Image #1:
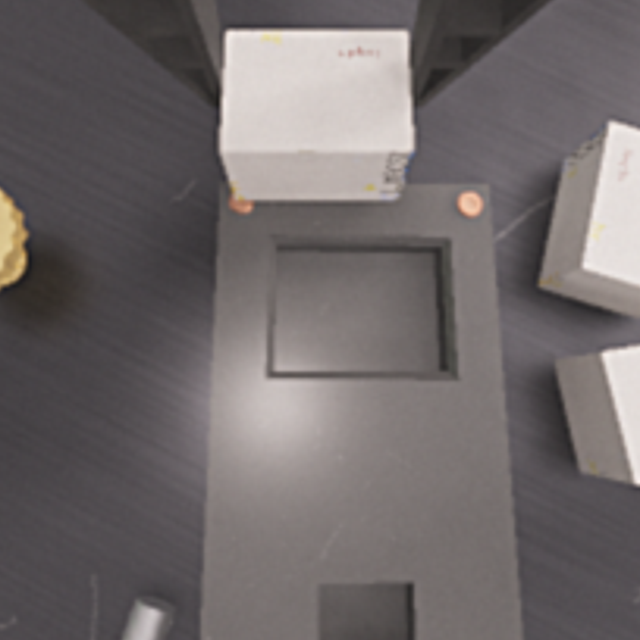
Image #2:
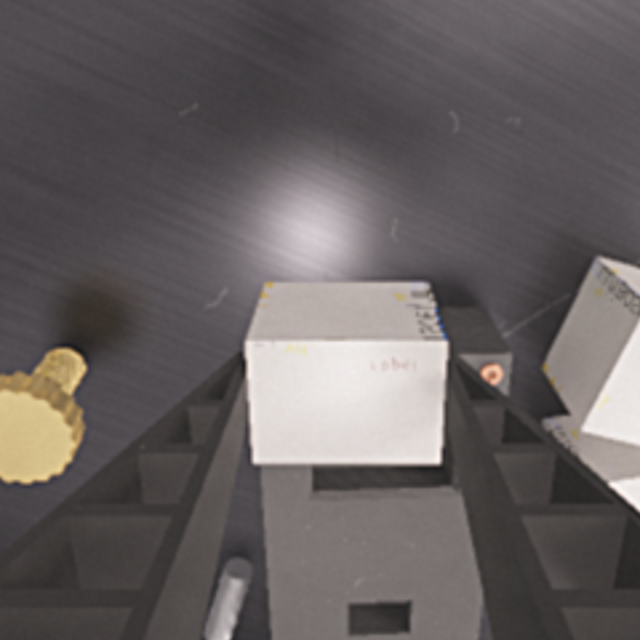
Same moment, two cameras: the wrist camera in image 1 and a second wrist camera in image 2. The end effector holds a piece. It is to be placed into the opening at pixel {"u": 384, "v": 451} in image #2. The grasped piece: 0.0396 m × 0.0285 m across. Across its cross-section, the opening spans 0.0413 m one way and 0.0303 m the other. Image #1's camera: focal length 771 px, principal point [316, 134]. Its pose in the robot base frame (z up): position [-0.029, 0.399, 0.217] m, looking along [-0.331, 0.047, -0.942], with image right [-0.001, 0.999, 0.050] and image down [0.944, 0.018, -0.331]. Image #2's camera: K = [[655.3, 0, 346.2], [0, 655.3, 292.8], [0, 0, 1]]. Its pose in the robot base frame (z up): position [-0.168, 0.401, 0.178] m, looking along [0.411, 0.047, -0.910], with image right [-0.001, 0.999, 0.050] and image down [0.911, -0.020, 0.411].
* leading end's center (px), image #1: [316, 146]
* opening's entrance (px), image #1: [361, 305]
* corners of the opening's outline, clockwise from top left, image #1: [276, 242], [443, 244], [450, 371], [274, 370]
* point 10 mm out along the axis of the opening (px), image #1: [366, 300]
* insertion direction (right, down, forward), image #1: [-0.05, 0.33, 0.94]
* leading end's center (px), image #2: [346, 335]
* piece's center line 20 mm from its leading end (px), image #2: [346, 373]
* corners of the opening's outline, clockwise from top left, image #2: [310, 408], [461, 404], [453, 491], [312, 496]
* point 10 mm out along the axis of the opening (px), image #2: [388, 475]
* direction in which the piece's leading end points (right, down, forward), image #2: [0.00, -0.36, 0.93]
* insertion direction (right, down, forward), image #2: [-0.05, -0.41, 0.91]
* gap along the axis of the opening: 3.4 mm
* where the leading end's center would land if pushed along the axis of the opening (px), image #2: [346, 329]
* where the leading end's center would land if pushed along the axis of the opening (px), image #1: [316, 150]
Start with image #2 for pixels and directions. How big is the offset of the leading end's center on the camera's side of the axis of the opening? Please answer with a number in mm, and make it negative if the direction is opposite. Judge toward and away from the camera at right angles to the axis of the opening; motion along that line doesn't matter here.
40.4
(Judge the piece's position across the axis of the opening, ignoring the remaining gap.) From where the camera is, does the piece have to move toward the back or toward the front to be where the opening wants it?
back
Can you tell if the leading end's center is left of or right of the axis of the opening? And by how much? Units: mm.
5.7 mm left
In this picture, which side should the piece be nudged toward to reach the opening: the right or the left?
It should be nudged toward the right.
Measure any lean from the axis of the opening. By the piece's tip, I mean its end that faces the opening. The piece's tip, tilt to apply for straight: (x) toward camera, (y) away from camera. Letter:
x
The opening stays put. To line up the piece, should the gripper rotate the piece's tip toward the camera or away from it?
Rotate the tip 3° toward the camera.
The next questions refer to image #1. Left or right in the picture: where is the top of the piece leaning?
Left
